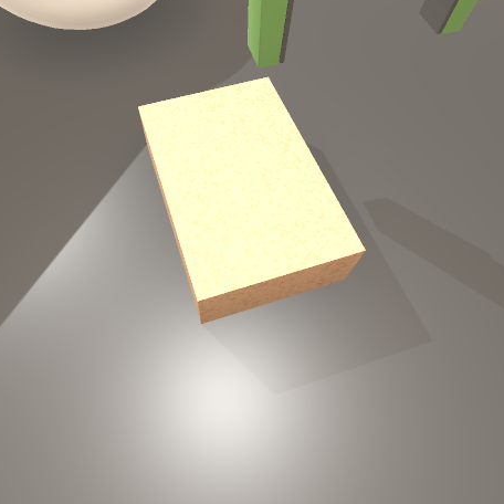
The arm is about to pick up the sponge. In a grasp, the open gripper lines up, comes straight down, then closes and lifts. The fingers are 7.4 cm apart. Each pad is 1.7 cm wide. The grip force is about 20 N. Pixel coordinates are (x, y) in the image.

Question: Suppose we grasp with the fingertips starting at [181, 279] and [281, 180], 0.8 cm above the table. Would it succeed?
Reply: No
